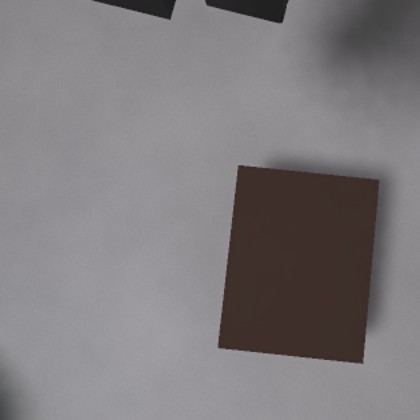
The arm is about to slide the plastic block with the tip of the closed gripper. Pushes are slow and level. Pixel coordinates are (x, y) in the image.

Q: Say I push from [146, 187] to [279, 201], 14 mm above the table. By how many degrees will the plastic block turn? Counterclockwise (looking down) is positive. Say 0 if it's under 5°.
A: -28
